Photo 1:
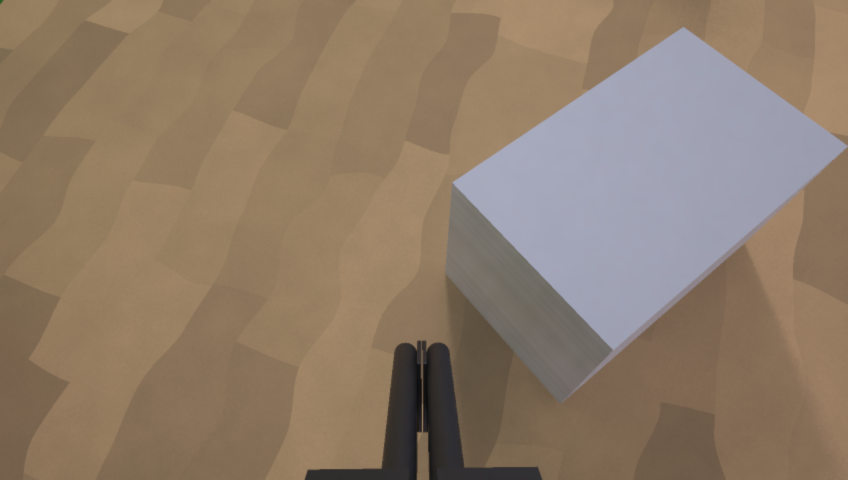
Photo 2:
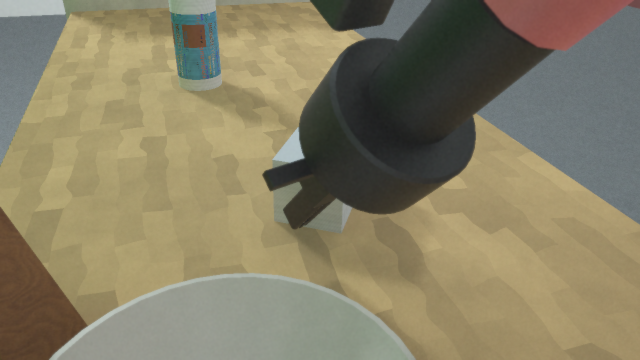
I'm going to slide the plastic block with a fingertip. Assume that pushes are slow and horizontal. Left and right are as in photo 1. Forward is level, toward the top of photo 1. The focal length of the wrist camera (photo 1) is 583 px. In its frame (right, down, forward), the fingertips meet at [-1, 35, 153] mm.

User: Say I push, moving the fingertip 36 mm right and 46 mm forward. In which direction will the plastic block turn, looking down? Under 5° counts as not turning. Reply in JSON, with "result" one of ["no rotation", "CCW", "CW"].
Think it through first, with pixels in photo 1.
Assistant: The push goes from [422, 372] to [543, 219].
In photo 1, it goes mostly up.
The center of mass is at [621, 217]. Projected to the push's height, it's at [624, 211].
The push's line passes left of the center of mass.
Pushing up, left of the center of mass, turns it clockwise.
Answer: {"result": "CW"}

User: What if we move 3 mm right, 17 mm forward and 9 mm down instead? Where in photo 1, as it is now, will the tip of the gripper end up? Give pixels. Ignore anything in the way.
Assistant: [432, 323]

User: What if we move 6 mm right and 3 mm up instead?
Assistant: [444, 370]

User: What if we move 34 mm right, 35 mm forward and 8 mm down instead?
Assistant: [533, 265]

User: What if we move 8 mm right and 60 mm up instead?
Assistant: [466, 281]

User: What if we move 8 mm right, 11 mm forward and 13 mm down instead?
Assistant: [448, 345]
